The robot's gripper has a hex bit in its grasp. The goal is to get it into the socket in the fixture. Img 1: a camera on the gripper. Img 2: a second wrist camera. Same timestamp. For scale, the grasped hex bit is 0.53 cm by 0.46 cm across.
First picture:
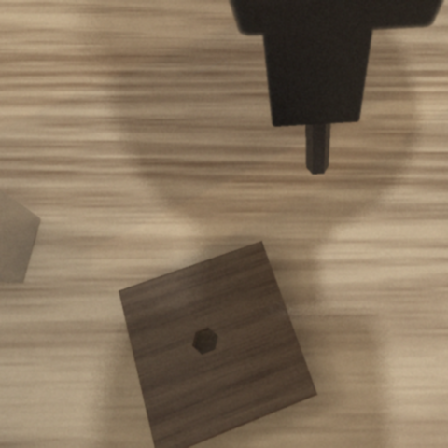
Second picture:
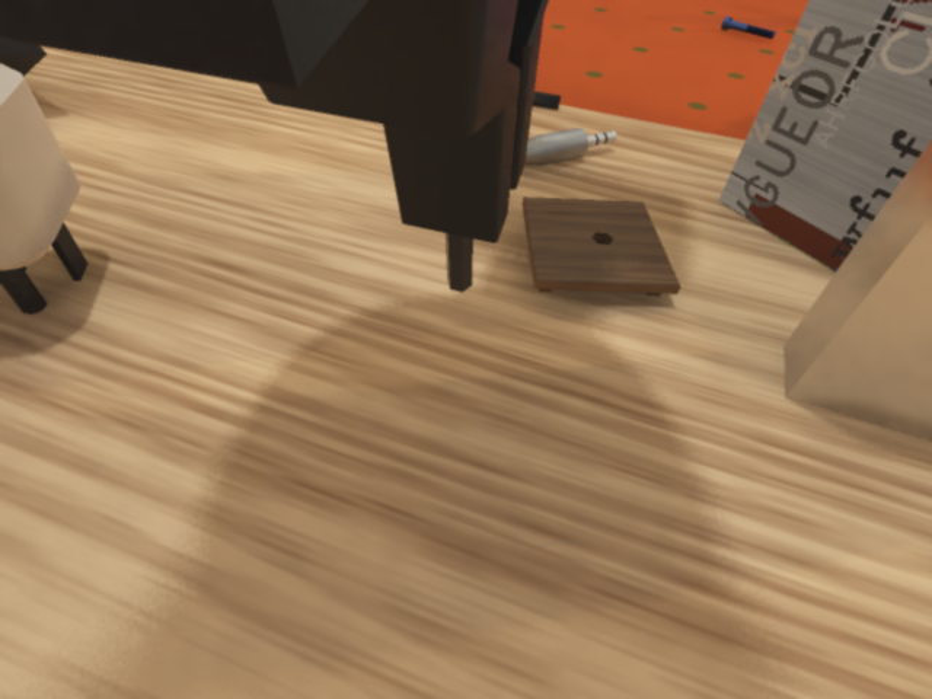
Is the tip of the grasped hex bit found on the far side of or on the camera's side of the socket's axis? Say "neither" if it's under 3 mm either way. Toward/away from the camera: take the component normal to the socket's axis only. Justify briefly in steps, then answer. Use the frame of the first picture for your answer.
The first picture: tip at (317, 167), socket at (205, 340)
The second picture: tip at (459, 283), socket at (602, 238)
Let g be the gap along the axis, d the offset away from the first picture's camera, and s the offset to the right in the first picture
s ≈ 33.1 mm
In the first picture it looks 1.6 mm out along the axis: 0.24 g + 0.72 d - 0.66 s = 1.6
In the second picture it looks -14.8 mm out along the axis: 0.84 g - 0.52 d - 0.13 s = -14.8
Solving: g = 6.4 mm, d = 30.4 mm
Answer: far side
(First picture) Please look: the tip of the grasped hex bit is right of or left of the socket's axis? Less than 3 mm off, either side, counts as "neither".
right
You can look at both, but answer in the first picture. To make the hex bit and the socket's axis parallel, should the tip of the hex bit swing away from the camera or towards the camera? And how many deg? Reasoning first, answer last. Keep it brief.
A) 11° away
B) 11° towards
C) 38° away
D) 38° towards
If it were straight, the hex bit would be seen about 29° from end-on
It's seen about 40° from end-on
Its tail end leans 40 - 29 = 11° away from the camera, so its tip points towards the camera
Answer: A
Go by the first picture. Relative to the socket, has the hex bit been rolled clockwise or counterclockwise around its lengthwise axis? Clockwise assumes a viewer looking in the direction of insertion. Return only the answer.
clockwise
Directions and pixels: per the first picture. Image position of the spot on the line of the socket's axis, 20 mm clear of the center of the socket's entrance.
(181, 325)
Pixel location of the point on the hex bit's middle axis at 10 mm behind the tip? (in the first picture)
(317, 136)
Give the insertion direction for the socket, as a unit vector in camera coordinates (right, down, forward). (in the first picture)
[-0.02, 0.37, 0.93]
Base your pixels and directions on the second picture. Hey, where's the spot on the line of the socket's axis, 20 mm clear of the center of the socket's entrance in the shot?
(624, 162)
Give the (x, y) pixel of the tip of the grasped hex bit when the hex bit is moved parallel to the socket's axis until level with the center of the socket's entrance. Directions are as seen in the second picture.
(458, 307)
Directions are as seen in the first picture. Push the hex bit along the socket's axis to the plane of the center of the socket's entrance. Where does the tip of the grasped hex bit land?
(316, 180)
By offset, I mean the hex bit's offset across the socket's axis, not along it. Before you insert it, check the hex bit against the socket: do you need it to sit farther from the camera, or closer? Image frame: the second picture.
Farther
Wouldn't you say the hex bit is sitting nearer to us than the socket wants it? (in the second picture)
Yes
